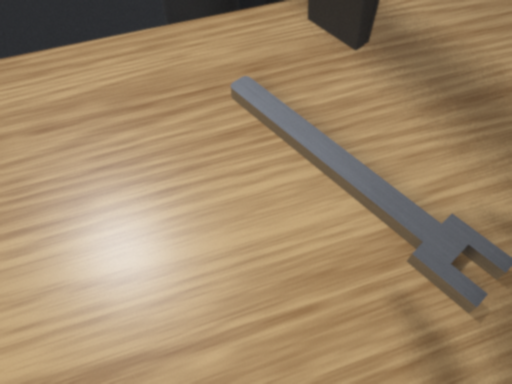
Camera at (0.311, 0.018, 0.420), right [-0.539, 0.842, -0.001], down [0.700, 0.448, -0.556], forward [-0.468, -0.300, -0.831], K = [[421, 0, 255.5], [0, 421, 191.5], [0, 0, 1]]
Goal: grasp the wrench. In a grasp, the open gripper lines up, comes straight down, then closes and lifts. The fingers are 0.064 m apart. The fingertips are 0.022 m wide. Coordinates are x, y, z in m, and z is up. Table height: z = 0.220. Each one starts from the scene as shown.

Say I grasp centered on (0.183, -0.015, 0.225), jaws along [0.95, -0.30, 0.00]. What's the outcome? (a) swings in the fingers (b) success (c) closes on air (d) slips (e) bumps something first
b

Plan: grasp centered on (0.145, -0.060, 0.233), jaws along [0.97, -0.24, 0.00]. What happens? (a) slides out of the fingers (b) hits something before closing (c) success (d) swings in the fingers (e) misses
e

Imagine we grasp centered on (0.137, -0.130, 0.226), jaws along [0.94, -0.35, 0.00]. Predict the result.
The fingers miss it, and close on air.

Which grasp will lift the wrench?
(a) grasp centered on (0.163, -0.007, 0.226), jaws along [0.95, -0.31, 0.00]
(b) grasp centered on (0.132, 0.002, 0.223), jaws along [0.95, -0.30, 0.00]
(a)

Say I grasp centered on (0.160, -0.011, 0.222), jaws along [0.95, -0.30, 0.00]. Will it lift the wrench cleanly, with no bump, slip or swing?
Yes.

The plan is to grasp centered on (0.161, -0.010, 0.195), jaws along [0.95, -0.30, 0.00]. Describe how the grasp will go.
A finger hits the table on the way in.

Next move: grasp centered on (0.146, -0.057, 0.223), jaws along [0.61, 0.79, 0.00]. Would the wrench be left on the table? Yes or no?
Yes
